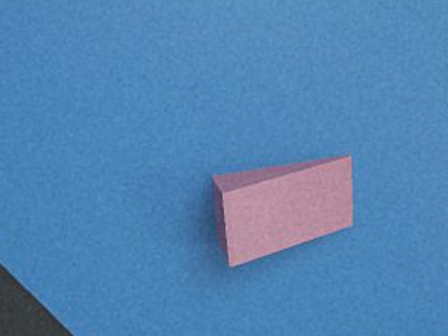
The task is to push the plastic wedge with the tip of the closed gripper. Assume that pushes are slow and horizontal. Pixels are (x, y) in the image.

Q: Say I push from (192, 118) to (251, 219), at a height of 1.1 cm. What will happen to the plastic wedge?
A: It slides, and turns counterclockwise by about 35° (seen from above).
